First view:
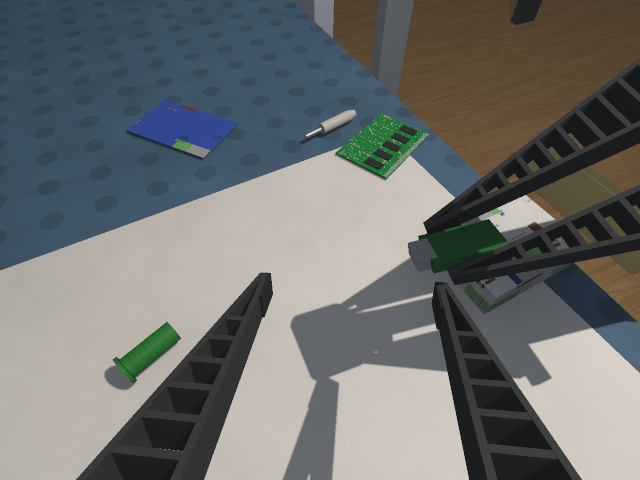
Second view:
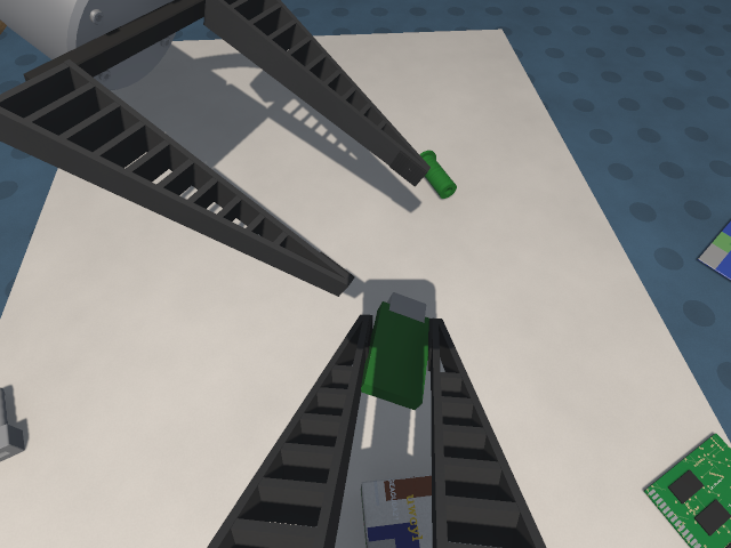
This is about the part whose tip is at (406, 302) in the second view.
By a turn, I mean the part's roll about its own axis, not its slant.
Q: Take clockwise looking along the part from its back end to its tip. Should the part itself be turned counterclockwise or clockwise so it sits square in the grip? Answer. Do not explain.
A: Counterclockwise
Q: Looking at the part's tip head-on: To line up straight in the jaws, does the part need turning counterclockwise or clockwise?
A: Clockwise
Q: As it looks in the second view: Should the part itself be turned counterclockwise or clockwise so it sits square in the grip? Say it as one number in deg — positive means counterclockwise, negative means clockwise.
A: 21
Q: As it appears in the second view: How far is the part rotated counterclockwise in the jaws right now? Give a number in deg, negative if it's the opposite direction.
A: -21
